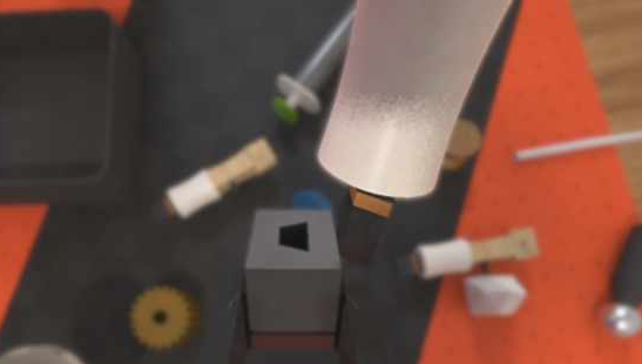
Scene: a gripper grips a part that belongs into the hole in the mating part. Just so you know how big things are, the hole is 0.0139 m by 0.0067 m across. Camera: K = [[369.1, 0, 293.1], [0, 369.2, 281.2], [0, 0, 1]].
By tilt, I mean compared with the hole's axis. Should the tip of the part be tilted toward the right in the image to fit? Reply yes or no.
yes
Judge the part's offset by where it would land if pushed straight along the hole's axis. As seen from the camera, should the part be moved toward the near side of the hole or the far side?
far
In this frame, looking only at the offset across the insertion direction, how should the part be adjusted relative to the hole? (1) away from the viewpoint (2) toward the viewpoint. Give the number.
1
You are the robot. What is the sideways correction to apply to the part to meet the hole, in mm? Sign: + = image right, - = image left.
-12 mm
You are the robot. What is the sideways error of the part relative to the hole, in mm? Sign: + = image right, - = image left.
+12 mm
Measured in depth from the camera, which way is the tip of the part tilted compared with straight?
Away from the camera
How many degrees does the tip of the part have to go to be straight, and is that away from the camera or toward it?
3°, toward the camera
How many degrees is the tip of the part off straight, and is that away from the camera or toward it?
3°, away from the camera
